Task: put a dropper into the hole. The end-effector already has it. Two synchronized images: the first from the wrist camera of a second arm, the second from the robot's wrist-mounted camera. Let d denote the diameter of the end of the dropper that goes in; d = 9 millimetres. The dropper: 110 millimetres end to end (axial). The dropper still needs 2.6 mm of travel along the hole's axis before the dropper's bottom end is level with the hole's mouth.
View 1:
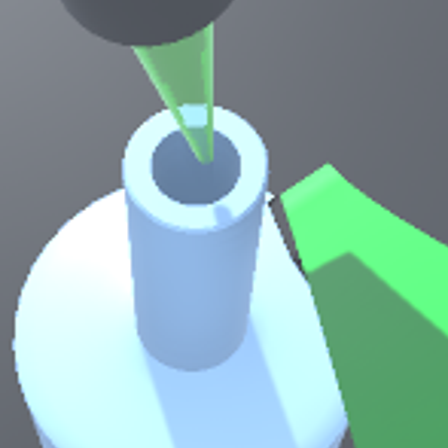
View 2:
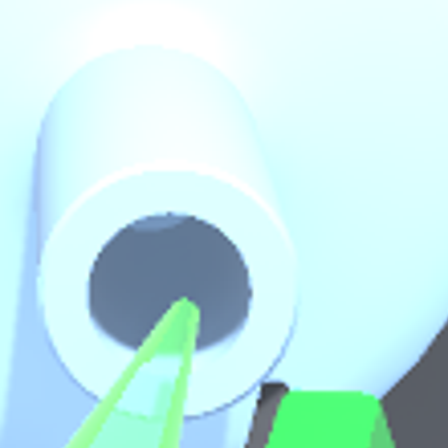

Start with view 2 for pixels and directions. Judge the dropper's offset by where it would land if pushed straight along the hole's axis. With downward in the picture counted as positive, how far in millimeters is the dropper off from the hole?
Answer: +0.6 mm
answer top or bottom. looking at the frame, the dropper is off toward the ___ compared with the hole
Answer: bottom
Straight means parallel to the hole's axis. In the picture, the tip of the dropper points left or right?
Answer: right
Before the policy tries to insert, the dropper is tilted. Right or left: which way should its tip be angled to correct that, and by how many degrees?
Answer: Left, 10 degrees
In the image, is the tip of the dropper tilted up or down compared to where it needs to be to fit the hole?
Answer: up
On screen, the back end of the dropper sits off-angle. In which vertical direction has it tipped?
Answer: Down
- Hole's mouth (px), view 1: [195, 165]
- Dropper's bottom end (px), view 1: [205, 155]
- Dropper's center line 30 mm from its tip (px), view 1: [171, 32]
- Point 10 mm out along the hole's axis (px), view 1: [197, 116]
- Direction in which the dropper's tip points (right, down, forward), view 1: [0.14, 0.18, 0.97]
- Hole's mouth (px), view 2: [169, 294]
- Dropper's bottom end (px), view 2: [184, 314]
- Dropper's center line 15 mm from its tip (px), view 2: [146, 403]
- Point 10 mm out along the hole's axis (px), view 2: [175, 333]
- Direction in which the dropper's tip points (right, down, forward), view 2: [0.16, -0.46, 0.87]
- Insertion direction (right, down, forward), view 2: [-0.02, -0.37, 0.93]
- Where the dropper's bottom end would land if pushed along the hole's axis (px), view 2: [182, 304]
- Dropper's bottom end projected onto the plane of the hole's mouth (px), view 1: [205, 167]
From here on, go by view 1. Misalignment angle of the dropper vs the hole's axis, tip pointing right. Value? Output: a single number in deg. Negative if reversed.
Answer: 6
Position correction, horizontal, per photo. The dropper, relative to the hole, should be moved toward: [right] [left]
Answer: Left
